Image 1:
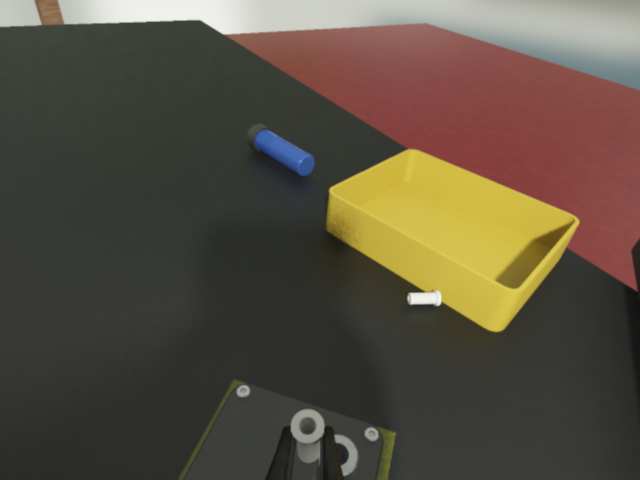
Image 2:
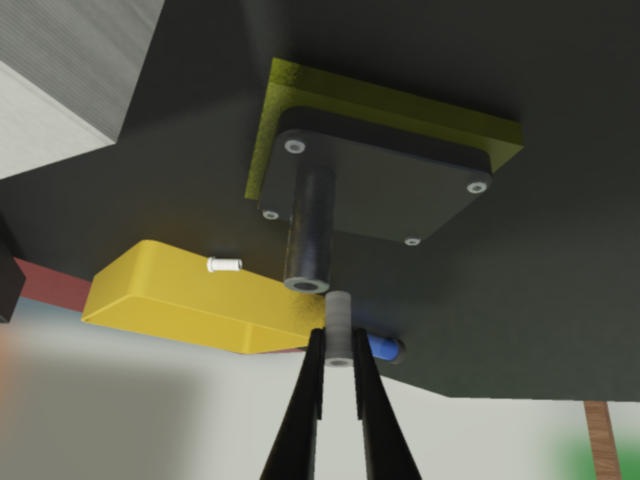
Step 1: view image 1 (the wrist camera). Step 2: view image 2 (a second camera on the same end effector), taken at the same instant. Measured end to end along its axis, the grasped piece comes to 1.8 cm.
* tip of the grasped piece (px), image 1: (308, 450)
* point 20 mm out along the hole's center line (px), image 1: (344, 419)
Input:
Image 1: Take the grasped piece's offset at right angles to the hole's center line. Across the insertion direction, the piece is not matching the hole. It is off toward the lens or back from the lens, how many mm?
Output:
Toward the lens, 1.9 mm.
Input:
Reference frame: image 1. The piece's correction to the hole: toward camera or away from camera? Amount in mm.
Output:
Away from camera, 1.9 mm.
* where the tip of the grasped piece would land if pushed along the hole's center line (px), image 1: (308, 454)
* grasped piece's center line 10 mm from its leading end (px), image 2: (338, 331)
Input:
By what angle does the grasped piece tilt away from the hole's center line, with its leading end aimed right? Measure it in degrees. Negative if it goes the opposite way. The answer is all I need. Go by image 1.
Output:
3
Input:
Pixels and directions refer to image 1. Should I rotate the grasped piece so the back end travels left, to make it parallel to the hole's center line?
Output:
no
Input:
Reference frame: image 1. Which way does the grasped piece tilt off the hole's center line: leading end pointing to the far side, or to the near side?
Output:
far side
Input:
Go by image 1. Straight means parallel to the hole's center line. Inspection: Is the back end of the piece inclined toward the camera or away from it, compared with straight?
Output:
The back end is inclined 7° toward the camera.
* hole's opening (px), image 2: (306, 286)
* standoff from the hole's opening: 2.3 mm
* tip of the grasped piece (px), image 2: (337, 296)
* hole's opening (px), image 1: (337, 454)
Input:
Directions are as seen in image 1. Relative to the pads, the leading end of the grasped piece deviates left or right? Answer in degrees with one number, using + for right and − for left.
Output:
0
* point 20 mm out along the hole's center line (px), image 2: (299, 360)
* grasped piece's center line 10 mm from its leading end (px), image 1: (308, 437)
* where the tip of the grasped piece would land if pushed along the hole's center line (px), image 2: (338, 288)
